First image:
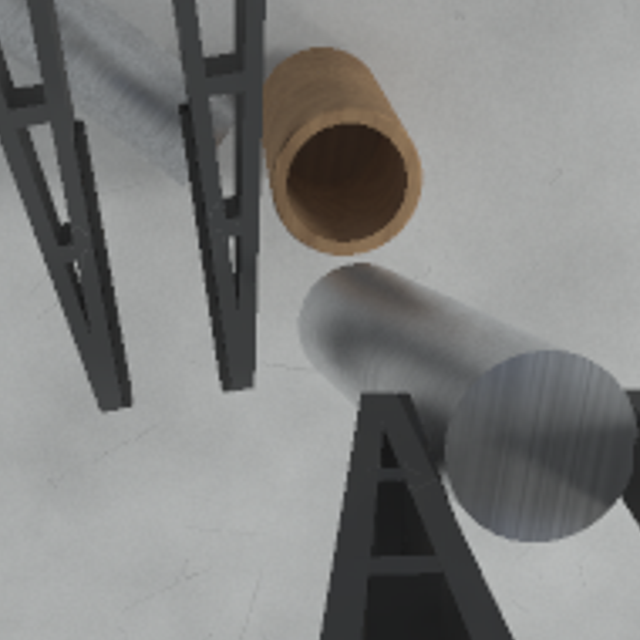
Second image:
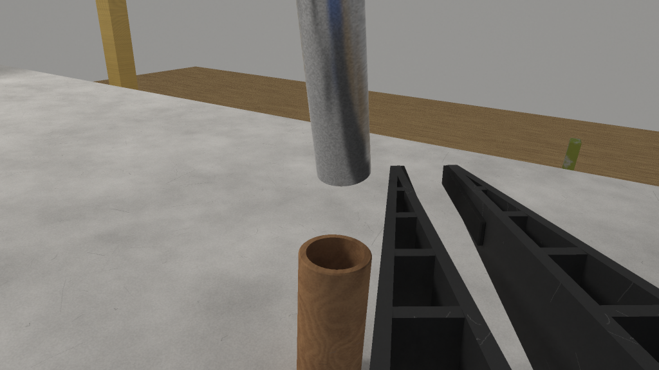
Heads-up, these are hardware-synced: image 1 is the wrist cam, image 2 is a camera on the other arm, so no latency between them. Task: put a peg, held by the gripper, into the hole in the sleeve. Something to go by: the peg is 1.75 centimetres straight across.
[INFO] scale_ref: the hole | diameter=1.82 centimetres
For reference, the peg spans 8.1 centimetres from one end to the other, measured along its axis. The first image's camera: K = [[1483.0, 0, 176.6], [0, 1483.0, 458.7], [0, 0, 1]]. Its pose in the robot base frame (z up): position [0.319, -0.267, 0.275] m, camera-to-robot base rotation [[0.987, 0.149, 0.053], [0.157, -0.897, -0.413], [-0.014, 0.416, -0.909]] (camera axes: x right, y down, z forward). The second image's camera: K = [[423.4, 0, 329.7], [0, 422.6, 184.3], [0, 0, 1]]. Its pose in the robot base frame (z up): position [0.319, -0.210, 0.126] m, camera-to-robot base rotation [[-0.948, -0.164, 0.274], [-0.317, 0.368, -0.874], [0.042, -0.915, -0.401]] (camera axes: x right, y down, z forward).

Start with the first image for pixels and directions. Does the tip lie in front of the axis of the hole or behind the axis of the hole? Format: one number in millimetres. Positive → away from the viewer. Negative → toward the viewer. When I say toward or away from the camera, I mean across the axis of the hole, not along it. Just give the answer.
14
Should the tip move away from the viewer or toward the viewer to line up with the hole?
Toward
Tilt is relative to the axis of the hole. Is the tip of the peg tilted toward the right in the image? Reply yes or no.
no
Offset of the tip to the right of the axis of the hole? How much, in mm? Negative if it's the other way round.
-5
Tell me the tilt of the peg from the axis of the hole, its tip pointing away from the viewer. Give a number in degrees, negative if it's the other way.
9
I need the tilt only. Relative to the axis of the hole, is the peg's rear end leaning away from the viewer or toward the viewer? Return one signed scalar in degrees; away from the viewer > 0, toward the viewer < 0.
-9
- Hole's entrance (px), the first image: (346, 183)
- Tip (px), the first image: (359, 324)
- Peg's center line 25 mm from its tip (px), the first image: (399, 351)
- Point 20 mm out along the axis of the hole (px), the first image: (359, 219)
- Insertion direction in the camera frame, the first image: [0.01, -0.42, 0.91]
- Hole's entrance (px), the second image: (335, 252)
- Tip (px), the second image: (343, 171)
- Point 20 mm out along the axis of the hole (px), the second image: (338, 194)
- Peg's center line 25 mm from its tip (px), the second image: (338, 98)
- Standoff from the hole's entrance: 21 mm
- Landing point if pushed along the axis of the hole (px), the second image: (340, 229)
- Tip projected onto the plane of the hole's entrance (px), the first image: (345, 278)
